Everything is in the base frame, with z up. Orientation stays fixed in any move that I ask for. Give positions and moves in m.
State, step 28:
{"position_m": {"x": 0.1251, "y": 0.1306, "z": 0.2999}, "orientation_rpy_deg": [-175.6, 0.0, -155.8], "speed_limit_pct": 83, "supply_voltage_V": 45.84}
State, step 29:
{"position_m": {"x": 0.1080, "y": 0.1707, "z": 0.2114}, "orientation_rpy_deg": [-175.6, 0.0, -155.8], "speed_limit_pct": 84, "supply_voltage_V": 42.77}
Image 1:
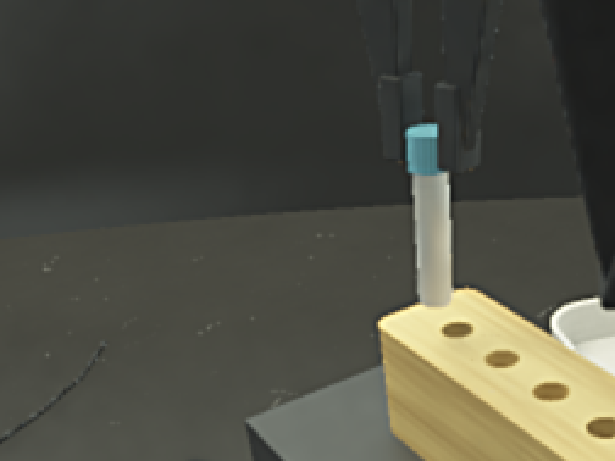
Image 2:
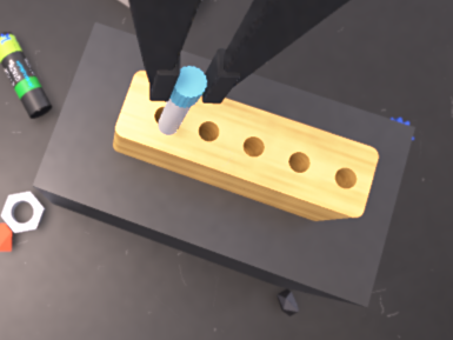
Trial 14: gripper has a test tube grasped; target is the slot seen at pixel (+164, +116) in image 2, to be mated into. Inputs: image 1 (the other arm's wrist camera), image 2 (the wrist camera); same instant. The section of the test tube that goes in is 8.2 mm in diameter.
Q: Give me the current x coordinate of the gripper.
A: 0.1080
